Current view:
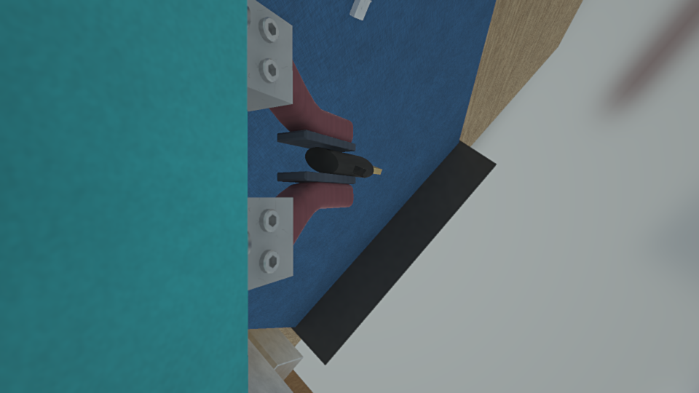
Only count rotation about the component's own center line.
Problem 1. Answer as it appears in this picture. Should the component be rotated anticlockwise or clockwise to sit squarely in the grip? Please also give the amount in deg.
anticlockwise, 22 degrees
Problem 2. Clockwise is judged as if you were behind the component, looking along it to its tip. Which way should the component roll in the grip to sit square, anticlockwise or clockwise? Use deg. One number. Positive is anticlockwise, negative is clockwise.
22
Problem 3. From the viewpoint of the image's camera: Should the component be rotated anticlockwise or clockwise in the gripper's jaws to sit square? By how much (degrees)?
anticlockwise, 22 degrees
